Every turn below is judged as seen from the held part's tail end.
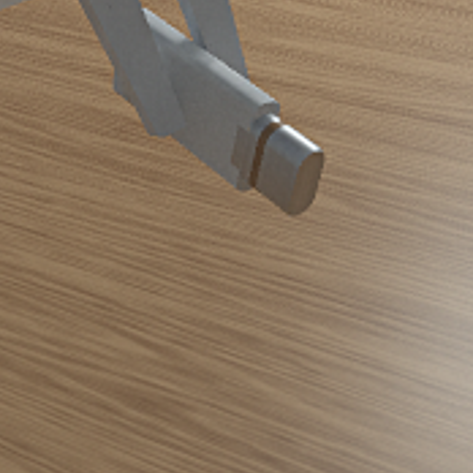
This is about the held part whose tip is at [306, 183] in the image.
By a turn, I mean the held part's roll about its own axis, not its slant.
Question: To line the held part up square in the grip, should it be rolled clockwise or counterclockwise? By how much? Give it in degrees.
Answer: clockwise, 16.8°
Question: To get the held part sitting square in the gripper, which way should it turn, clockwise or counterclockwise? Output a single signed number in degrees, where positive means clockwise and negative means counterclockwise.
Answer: 16.8
